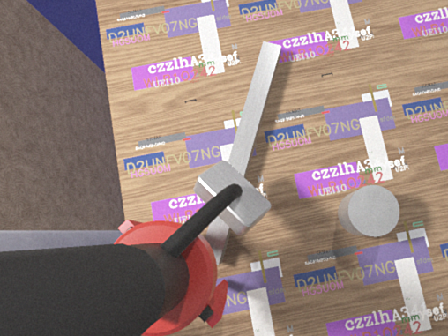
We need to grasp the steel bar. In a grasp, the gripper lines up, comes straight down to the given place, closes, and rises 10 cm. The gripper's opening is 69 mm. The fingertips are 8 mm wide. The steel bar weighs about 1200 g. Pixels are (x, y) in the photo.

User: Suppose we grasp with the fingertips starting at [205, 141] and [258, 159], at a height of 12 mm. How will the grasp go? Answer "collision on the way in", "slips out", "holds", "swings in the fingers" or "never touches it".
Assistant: holds
